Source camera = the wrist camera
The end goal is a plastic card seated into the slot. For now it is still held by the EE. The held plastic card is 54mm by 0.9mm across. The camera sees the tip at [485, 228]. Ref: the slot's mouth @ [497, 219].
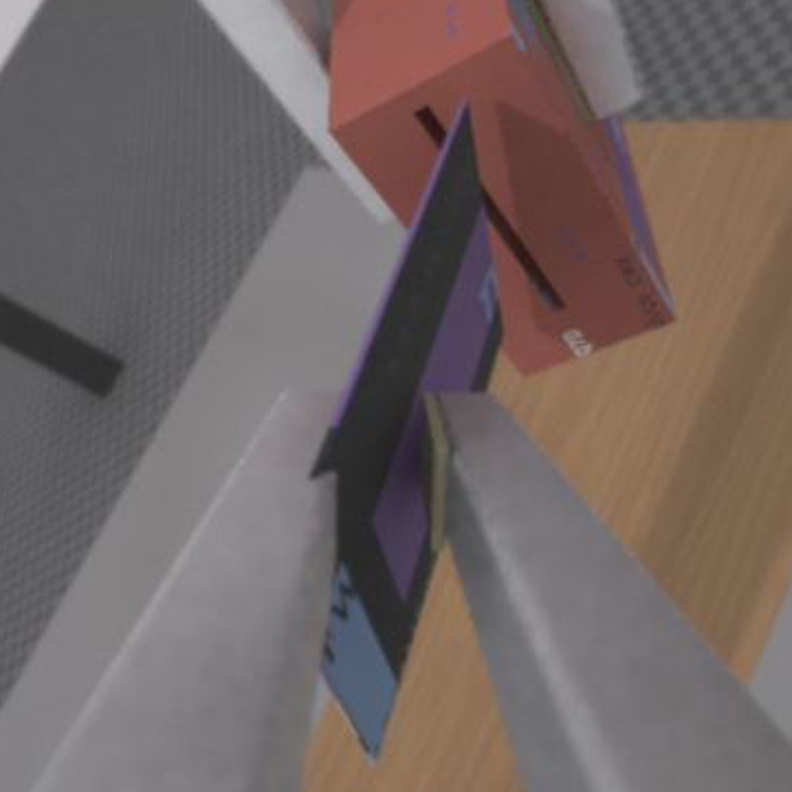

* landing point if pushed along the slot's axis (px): [484, 214]

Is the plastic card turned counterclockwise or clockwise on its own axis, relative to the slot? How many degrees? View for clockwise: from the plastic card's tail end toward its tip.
clockwise, 20°

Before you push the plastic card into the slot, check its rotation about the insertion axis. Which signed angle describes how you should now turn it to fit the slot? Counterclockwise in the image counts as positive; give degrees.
+20°
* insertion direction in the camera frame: [0.02, -0.76, 0.65]
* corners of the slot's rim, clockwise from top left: [412, 112], [427, 104], [567, 307], [554, 313]
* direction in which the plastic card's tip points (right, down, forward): [0.31, -0.75, 0.58]
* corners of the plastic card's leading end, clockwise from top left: [463, 105], [469, 105], [503, 327], [499, 326]

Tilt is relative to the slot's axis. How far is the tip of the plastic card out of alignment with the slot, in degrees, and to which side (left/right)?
17 degrees, right

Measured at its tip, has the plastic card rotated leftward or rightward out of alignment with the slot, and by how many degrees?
Rightward, 17°
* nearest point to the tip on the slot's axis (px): [499, 233]

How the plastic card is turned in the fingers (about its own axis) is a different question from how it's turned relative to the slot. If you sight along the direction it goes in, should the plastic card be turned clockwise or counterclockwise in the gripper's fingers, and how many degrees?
Clockwise, 14 degrees

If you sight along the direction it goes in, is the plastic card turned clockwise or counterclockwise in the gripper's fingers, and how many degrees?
Counterclockwise, 14 degrees

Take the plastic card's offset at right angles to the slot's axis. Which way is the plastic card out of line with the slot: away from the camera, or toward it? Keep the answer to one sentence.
It is out of line toward the camera.
